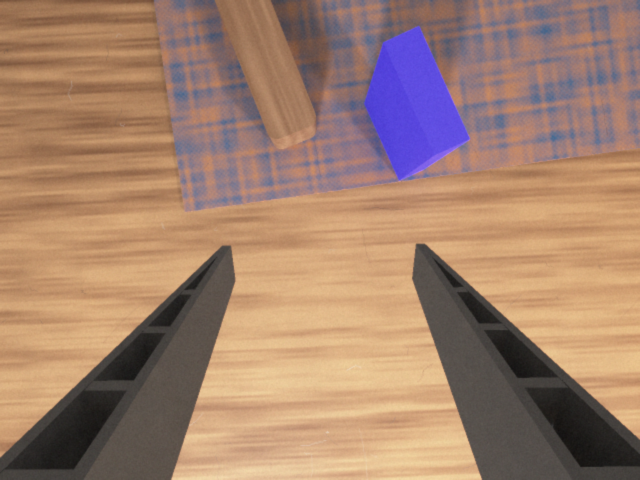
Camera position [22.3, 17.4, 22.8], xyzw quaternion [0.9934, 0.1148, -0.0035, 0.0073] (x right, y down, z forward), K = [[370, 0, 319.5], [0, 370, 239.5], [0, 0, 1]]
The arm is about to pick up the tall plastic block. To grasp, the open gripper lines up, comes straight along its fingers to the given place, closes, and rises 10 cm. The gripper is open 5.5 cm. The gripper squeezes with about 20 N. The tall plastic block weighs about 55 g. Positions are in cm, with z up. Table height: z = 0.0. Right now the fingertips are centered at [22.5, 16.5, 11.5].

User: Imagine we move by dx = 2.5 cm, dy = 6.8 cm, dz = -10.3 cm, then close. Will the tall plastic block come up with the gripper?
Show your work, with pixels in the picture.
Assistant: Open fingertips: [343, 146] and [438, 145]
Their height above the table: 1.1 cm
Way in: clear.
The fingers overlap it by 5.7 cm from their tips.
Width at the pads: 2.1 cm
Once gripped, the pads press on it head-on.
Weight: about 55 g
Center of mass: [407, 118]
The pads can hold that.
Answer: Yes

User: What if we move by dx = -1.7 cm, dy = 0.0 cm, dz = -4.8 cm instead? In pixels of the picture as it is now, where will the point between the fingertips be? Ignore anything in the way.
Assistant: [285, 245]

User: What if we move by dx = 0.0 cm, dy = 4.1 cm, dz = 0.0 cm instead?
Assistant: [353, 132]

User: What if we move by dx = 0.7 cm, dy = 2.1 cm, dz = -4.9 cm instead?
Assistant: [350, 210]

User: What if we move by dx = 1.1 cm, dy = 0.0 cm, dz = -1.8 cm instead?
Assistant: [355, 266]
